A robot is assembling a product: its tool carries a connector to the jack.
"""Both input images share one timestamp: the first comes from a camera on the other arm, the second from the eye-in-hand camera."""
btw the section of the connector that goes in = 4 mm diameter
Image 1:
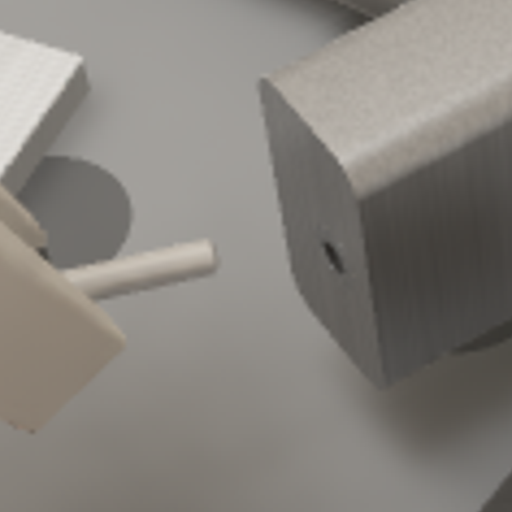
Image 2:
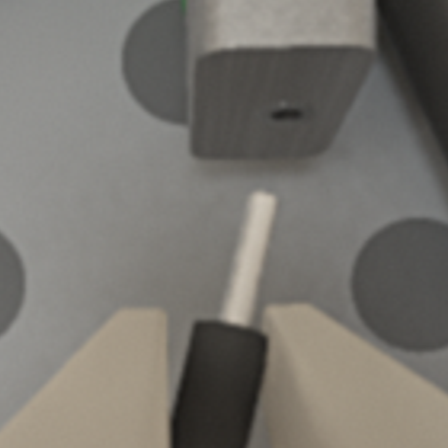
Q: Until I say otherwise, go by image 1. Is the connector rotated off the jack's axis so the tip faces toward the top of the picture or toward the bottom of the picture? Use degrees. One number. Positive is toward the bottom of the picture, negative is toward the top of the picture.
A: 15
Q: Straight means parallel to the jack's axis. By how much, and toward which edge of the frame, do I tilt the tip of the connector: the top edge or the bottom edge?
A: 15° toward the top edge
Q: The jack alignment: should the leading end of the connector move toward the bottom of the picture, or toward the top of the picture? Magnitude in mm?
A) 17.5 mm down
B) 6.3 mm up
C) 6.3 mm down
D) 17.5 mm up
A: C
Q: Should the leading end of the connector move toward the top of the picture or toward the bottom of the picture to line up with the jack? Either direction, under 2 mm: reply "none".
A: Down
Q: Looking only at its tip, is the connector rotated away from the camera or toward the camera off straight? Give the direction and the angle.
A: Toward the camera, 5°
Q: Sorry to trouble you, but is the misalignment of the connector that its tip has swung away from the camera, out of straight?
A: No
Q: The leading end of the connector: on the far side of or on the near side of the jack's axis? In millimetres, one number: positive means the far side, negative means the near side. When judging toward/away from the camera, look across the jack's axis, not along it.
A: -1.8
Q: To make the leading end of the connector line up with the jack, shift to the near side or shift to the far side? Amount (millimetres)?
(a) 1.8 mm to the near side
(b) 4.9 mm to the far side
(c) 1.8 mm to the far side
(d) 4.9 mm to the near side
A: c
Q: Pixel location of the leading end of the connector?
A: (216, 255)
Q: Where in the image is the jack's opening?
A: (334, 257)
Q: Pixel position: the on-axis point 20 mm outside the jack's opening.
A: (179, 340)
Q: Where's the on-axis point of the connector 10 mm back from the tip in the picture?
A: (126, 275)
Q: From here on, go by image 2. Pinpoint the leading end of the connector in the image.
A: (264, 195)
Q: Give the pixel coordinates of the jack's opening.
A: (286, 114)
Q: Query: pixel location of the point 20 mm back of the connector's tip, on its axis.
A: (228, 348)
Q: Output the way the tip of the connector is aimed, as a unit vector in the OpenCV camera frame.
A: [0.24, -0.96, 0.15]
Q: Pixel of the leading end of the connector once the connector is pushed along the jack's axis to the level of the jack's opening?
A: (261, 99)
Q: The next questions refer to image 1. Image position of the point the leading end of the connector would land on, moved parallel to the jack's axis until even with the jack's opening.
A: (311, 205)
